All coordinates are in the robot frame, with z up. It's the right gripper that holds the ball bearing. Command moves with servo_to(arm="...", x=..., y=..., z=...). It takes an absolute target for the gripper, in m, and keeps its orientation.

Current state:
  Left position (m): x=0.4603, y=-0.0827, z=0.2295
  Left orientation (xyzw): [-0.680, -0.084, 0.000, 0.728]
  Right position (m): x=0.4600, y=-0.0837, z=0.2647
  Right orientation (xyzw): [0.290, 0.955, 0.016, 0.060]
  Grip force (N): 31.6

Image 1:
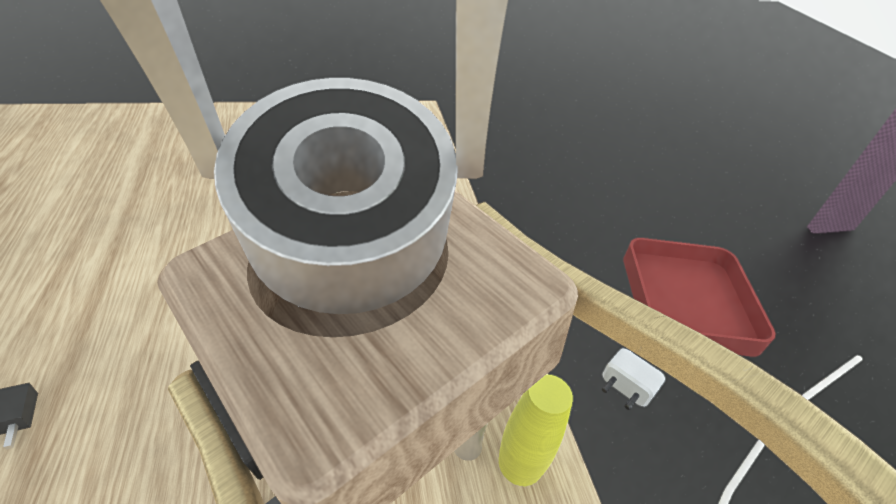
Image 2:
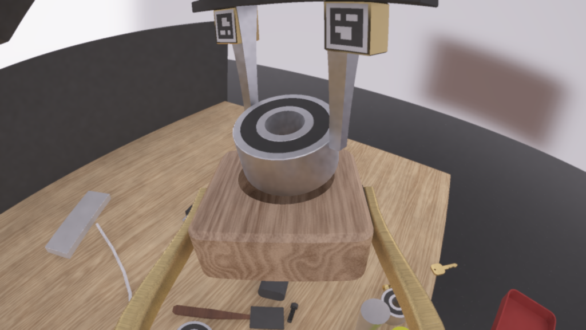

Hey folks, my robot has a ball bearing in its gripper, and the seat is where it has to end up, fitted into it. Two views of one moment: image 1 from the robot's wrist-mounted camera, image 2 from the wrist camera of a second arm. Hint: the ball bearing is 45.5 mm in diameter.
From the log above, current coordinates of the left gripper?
x=0.4603, y=-0.0827, z=0.2295
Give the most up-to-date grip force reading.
31.6 N
